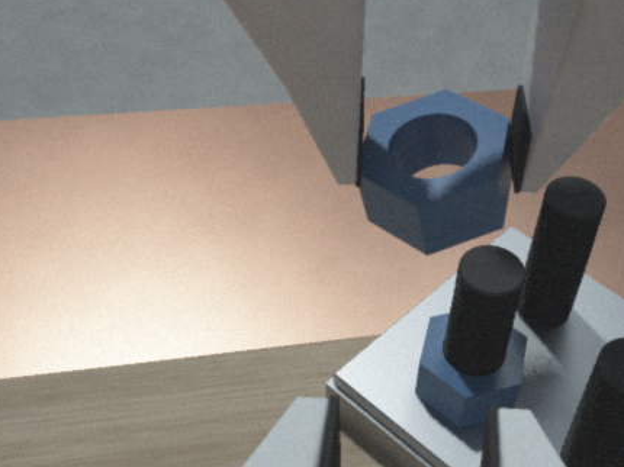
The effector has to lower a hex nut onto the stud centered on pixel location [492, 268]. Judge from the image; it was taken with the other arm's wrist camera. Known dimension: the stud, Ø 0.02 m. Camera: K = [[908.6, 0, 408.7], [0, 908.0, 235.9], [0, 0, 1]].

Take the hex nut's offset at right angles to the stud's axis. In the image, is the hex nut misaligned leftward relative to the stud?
Yes
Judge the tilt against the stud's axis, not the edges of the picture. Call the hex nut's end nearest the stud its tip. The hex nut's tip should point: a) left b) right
a
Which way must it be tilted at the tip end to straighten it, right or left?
left
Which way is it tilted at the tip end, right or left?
right
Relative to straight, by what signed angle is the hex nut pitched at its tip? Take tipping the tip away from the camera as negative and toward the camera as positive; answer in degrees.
-6.2°
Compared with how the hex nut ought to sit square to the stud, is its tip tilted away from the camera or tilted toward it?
Away from the camera
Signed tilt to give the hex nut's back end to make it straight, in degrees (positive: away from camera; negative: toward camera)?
+6.2°
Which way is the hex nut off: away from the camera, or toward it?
toward
